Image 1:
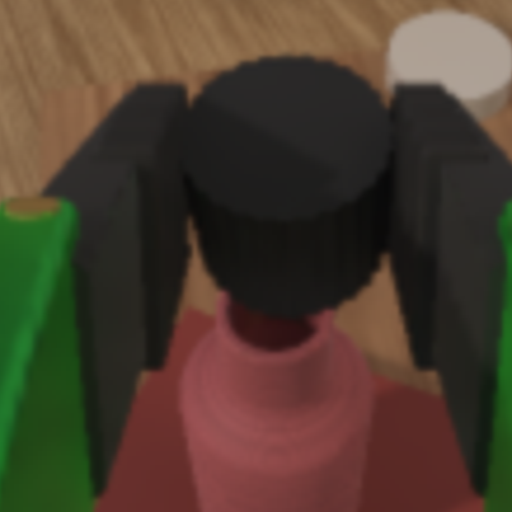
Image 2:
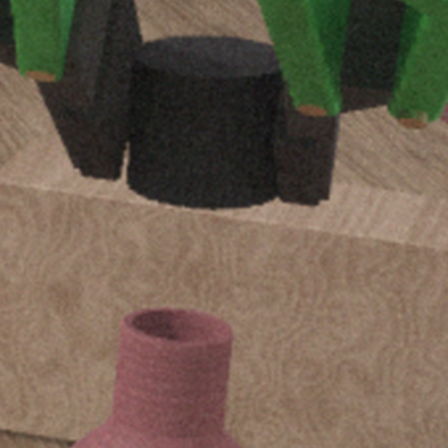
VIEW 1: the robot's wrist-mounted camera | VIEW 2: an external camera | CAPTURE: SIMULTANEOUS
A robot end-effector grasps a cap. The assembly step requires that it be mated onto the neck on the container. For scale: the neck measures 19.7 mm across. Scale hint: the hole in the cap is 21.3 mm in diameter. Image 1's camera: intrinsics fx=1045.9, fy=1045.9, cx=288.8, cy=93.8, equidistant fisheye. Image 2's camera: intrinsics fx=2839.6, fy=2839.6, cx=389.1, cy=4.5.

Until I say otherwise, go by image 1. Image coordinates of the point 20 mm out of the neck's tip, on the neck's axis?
[273, 237]

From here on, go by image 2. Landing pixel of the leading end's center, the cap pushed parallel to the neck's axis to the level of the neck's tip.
[190, 336]

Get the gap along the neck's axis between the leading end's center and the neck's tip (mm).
27.1 mm

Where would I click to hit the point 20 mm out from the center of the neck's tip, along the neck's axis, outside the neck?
[189, 214]

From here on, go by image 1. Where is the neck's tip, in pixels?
[275, 309]

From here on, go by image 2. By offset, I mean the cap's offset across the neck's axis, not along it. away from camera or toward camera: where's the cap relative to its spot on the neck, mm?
toward camera, 5.3 mm

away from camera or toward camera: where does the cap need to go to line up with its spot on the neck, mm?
away from camera, 5.3 mm

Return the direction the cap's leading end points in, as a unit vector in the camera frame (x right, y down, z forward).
[-0.06, 0.97, 0.24]

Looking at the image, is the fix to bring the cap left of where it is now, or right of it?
The fix is to bring it left.

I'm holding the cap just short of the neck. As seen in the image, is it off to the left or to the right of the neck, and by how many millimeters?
To the right, 2.4 mm

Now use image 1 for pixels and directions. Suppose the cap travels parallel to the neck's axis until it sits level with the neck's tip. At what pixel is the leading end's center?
[292, 336]

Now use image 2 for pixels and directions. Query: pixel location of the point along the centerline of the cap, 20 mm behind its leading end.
[211, 71]

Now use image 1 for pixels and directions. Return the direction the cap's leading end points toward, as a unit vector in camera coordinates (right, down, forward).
[0.05, 0.67, 0.74]

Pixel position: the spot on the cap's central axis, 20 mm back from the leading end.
[286, 145]

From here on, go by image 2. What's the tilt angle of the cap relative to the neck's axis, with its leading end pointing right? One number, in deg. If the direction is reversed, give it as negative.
3

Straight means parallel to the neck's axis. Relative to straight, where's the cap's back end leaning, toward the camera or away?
It's leaning toward the camera.

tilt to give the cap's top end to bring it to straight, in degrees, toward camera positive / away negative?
-2°

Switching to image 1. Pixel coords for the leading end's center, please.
[293, 235]

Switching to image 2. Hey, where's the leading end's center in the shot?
[206, 184]

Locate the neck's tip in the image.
[177, 325]

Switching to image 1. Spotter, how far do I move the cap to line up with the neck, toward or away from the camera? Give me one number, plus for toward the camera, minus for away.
-5.1 mm

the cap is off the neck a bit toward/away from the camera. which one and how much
toward, 5.1 mm
